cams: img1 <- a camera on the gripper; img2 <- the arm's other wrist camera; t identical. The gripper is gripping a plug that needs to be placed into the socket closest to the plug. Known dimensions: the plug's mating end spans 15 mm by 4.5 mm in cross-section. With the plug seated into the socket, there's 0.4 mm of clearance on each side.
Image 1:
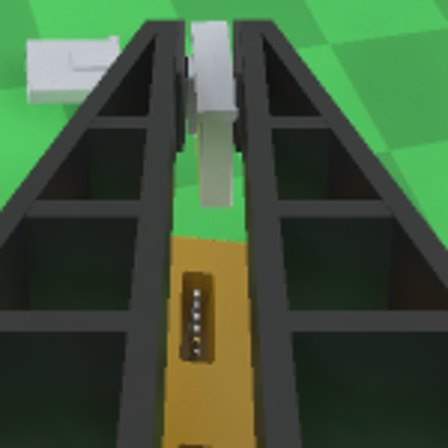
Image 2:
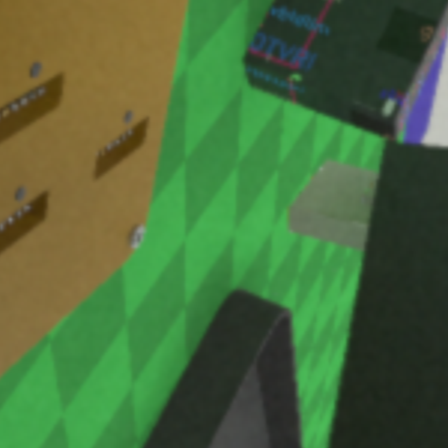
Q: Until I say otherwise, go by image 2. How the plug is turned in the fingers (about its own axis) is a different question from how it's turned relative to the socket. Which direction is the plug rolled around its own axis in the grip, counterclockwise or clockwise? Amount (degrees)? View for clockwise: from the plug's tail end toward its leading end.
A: Counterclockwise, 4 deg
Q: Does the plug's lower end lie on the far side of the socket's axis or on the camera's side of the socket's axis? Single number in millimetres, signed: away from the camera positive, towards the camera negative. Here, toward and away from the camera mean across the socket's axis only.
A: 3
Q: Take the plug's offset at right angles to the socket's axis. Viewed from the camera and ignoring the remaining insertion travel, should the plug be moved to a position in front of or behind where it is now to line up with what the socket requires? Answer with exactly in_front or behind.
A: in_front
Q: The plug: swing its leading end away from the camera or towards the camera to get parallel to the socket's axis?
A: Towards
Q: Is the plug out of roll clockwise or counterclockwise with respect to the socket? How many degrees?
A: Counterclockwise, 4 deg
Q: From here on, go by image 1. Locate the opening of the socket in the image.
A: [197, 315]
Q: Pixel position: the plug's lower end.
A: [212, 166]
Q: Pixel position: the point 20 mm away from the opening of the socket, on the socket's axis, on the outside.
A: [217, 233]
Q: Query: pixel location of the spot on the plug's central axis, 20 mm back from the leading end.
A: [213, 65]
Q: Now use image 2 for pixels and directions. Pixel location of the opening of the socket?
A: [121, 148]
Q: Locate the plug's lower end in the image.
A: [307, 194]
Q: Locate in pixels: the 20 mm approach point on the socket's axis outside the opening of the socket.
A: [239, 198]
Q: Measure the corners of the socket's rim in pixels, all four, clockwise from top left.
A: [97, 152], [149, 114], [144, 143], [92, 183]
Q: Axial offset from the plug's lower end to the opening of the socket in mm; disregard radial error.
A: 28 mm
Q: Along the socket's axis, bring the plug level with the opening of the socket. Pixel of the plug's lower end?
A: [139, 125]
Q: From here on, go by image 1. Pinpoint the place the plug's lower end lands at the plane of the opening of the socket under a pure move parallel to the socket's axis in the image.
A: [185, 287]
